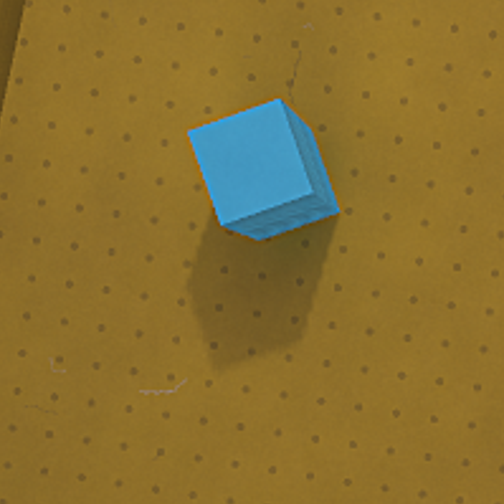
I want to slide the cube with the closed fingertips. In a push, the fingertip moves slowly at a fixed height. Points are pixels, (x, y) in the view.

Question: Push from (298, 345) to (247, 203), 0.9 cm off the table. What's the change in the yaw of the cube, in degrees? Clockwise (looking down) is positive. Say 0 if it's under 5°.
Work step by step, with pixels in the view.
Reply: In the view, it goes mostly up.
The center of mass is at (268, 174). Projected to the push's height, it's at (273, 177).
The push's line passes left of the center of mass.
Pushing up, left of the center of mass, turns it clockwise.
Answer: 30
